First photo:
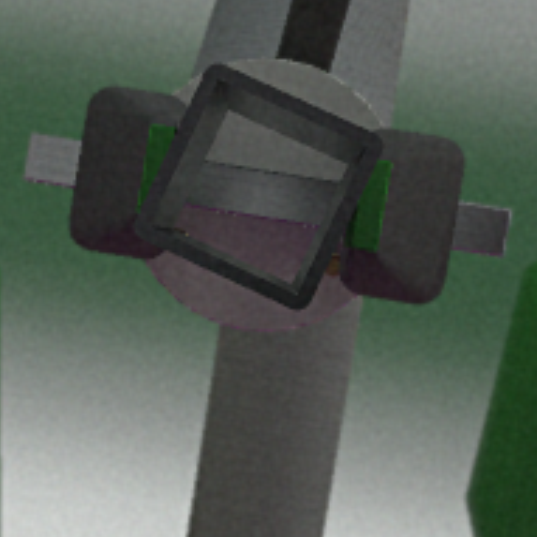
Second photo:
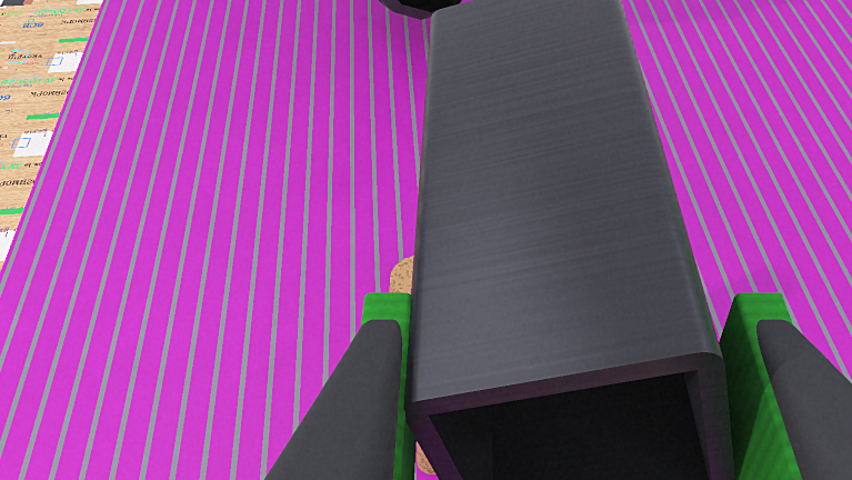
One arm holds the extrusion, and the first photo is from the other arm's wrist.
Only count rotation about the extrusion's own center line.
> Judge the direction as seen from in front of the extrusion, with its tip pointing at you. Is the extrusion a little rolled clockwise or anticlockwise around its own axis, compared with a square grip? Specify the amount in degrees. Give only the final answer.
clockwise, 16°
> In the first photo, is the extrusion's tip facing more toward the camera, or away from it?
toward
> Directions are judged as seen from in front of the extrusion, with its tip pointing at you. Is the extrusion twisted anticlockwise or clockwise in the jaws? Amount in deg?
clockwise, 16°
